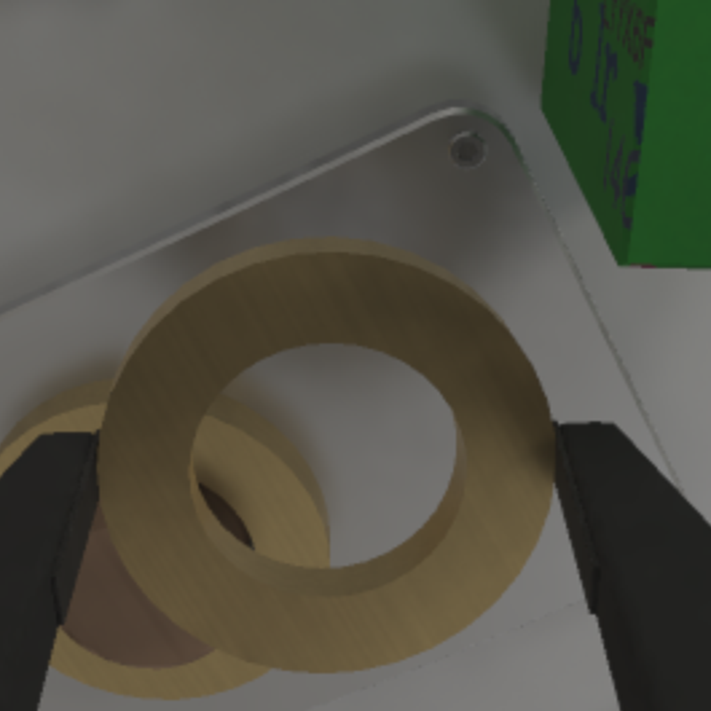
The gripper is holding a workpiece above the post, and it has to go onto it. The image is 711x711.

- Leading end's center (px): (324, 449)
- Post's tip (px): (139, 597)
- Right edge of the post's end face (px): (226, 610)
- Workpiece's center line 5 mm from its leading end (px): (327, 466)
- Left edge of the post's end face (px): (53, 583)
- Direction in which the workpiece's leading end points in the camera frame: [-0.11, -0.06, 0.99]
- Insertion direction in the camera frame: [-0.04, -0.20, 0.98]

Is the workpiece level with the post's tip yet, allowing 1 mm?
No
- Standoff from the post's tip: 13.2 mm
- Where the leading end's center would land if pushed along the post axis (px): (325, 393)

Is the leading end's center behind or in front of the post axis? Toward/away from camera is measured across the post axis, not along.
In front

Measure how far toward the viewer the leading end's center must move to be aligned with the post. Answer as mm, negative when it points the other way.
-31.9

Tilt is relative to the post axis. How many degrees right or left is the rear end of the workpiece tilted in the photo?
2.7° right.

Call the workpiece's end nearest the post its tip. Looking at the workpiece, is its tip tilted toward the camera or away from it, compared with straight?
away
